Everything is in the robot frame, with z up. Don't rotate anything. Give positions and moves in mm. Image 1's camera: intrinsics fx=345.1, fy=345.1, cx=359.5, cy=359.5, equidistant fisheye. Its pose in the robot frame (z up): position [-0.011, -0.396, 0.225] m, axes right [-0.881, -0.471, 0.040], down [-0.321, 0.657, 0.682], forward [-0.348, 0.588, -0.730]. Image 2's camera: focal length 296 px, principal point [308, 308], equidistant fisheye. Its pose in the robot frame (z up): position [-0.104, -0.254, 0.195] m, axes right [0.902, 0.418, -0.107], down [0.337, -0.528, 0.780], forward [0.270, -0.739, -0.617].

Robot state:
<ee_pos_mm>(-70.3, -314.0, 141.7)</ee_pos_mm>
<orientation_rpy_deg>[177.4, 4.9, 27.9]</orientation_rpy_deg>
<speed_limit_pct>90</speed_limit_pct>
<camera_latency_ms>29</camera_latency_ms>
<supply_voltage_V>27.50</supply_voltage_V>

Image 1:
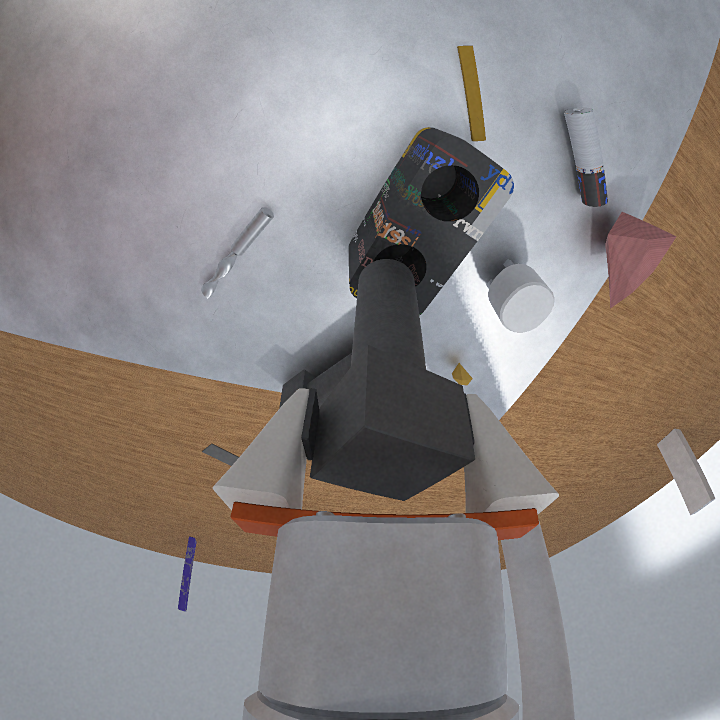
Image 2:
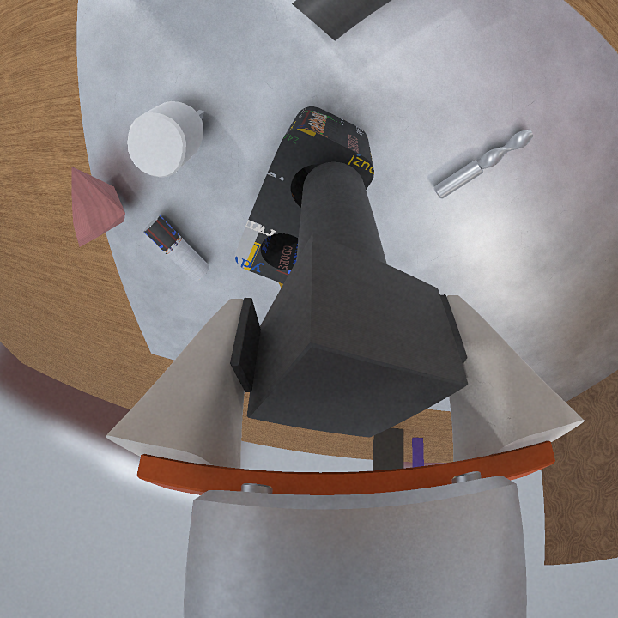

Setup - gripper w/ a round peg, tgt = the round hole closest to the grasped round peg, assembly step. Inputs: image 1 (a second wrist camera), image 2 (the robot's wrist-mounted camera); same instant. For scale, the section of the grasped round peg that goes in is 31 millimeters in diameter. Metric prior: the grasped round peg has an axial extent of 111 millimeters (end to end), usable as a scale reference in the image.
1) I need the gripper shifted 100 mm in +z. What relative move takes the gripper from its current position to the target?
(0.0, 0.0, 100.0)
